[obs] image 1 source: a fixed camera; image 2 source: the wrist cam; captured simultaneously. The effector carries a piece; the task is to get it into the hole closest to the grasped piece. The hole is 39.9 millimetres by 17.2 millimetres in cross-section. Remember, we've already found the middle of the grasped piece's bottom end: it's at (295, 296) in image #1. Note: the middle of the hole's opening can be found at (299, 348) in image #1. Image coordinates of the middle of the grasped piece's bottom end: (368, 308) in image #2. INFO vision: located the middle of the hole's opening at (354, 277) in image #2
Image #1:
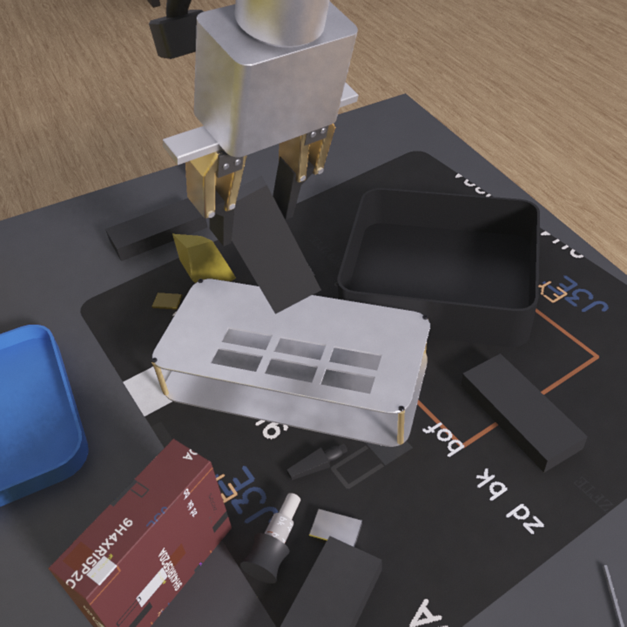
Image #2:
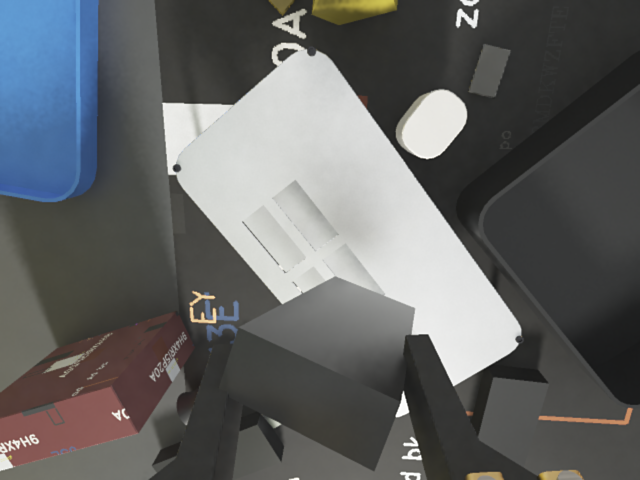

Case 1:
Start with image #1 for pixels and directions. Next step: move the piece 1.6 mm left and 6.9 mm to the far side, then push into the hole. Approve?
No. That move goes the wrong way. Swing the piece's tail end 18° right and 6° to the near side, pivoting on its leading end. Twist it 35° clockwise, as seen from its tail end. Move the piece 1.6 mm left and 6.9 mm to the near side. Then push it straight in.
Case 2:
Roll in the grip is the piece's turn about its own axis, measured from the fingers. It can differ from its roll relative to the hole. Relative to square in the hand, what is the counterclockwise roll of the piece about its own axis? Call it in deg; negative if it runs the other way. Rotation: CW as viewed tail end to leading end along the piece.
-22
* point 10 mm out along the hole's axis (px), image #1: (298, 339)
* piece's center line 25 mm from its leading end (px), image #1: (282, 272)
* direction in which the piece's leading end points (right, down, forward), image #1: [0.38, 0.69, 0.62]
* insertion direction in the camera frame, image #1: [0.07, 0.69, 0.72]
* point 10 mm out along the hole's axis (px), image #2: (354, 283)
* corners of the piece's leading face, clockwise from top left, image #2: (335, 276), (415, 307), (402, 341), (323, 308)
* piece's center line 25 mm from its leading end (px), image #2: (359, 320)
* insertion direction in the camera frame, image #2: [0.05, -0.28, 0.96]
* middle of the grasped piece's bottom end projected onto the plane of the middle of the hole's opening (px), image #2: (362, 269)
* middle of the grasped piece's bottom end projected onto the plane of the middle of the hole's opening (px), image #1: (301, 341)
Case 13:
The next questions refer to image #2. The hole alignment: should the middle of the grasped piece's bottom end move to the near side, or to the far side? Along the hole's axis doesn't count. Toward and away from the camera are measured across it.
far side
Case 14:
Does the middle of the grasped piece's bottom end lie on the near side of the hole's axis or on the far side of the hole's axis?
near side
